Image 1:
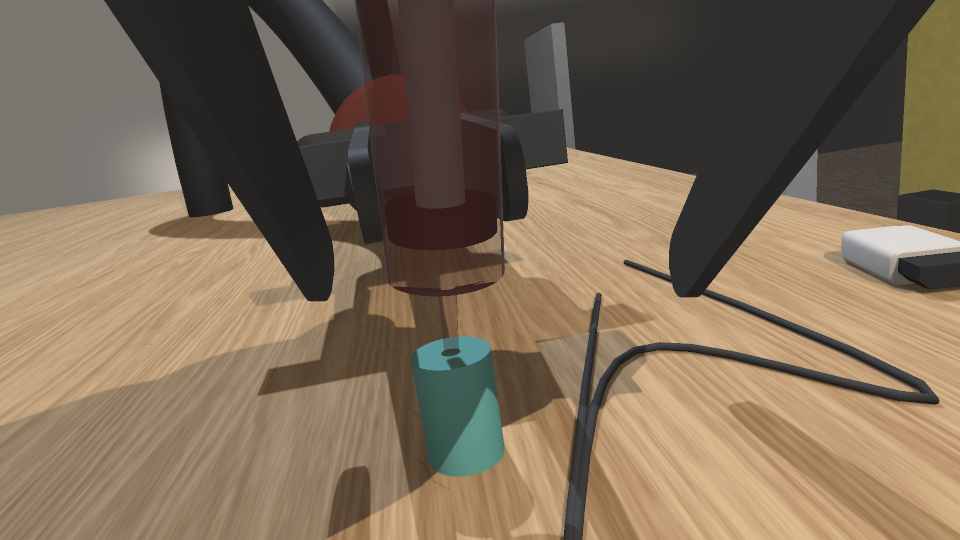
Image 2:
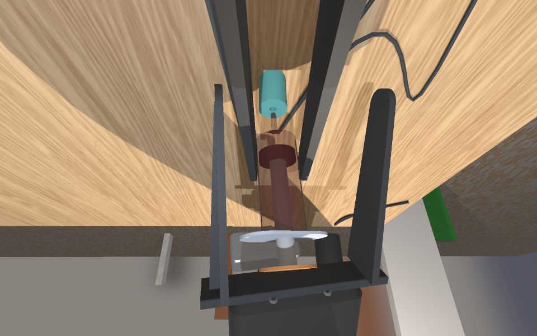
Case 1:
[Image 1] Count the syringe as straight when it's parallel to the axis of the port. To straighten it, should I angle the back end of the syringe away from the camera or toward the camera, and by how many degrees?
Away from the camera, 6 degrees
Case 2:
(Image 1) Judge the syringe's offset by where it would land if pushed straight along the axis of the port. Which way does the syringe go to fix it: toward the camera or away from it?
Away from the camera, 3.0 mm.
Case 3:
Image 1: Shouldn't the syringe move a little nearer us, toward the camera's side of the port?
No
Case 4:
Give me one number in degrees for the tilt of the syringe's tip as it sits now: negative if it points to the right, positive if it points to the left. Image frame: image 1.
+4°
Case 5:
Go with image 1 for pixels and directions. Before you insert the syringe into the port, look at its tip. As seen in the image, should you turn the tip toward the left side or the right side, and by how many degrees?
The right side, 4 degrees
